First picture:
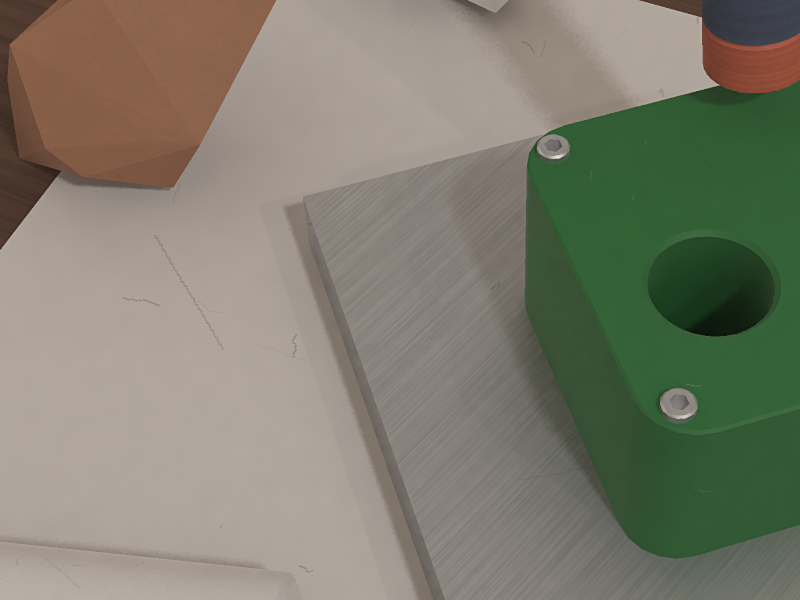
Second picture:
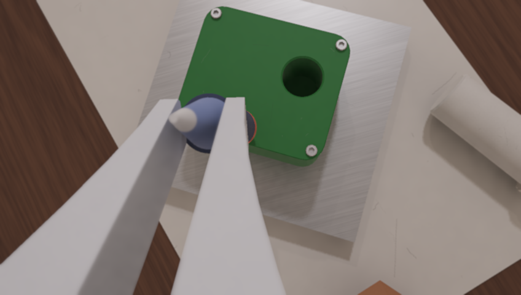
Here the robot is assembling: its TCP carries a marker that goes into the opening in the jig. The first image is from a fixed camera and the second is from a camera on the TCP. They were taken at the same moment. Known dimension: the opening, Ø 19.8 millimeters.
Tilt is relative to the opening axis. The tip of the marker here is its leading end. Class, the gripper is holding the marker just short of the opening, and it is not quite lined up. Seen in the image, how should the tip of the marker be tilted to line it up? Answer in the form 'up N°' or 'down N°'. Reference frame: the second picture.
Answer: down 9°

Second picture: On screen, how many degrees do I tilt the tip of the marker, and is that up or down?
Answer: 9°, down

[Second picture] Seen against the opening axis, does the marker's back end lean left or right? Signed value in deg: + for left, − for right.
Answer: 0

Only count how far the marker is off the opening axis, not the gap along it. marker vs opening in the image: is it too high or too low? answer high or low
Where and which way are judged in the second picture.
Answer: low

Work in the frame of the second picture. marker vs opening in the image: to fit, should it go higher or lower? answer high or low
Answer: high

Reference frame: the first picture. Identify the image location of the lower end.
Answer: (756, 64)

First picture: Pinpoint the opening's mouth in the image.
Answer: (711, 282)

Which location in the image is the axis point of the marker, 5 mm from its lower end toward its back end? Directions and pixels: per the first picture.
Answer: (756, 40)

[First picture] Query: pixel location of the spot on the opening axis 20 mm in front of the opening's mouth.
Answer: (724, 198)

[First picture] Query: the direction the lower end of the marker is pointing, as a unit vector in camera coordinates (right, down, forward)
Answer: [0.14, 0.70, 0.70]

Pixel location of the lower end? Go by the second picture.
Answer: (238, 127)

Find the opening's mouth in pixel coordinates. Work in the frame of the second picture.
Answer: (302, 76)

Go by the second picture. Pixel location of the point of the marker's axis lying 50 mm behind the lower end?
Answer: (220, 125)

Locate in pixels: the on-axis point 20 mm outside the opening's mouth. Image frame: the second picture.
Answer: (304, 62)

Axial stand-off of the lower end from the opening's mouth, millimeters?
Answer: 8.4 mm

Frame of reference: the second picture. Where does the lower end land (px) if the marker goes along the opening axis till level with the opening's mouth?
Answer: (240, 130)

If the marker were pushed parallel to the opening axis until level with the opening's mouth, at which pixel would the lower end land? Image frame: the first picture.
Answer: (750, 100)

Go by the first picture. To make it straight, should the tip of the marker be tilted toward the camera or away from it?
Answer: The tip should be tilted 6° away from the camera.

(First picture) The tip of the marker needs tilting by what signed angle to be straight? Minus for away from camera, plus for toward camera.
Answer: -6°
